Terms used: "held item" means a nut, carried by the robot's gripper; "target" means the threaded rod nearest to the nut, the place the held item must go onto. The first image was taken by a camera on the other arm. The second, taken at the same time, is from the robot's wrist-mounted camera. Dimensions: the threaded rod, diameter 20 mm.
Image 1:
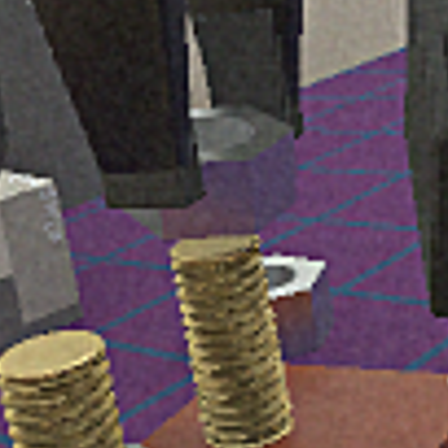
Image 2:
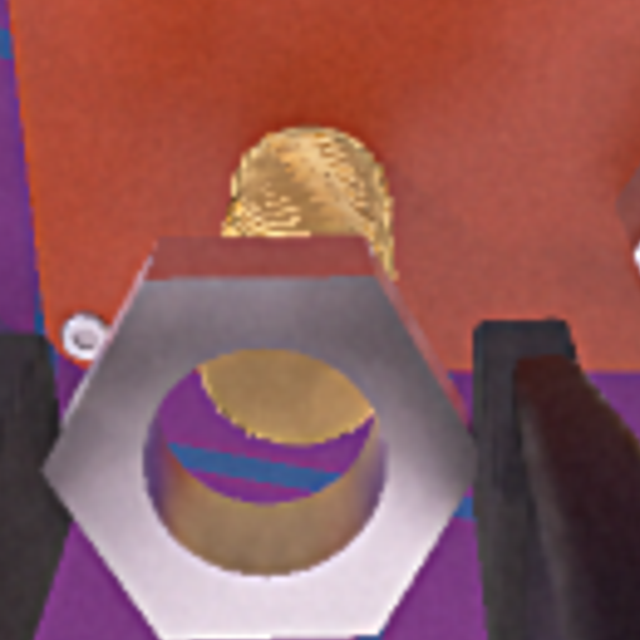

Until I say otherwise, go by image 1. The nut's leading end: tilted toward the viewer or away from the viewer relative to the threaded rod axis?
Away
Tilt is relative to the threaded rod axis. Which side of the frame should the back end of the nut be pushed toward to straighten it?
Left
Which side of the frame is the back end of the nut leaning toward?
Right
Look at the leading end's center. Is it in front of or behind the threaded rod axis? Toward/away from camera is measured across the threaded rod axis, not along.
Behind
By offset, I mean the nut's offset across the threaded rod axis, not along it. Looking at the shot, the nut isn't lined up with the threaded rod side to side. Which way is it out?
Right
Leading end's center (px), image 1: (210, 207)
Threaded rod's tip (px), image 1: (213, 242)
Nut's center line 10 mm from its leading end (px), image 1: (208, 164)
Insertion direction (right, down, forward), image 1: [0.16, 0.97, 0.19]
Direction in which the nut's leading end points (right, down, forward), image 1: [0.03, 0.95, 0.32]
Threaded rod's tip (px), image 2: (296, 362)
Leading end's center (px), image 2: (267, 403)
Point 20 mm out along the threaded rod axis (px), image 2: (285, 466)
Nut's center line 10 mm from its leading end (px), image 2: (266, 438)
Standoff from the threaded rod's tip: 7 mm
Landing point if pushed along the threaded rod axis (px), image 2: (271, 369)
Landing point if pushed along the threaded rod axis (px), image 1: (216, 238)
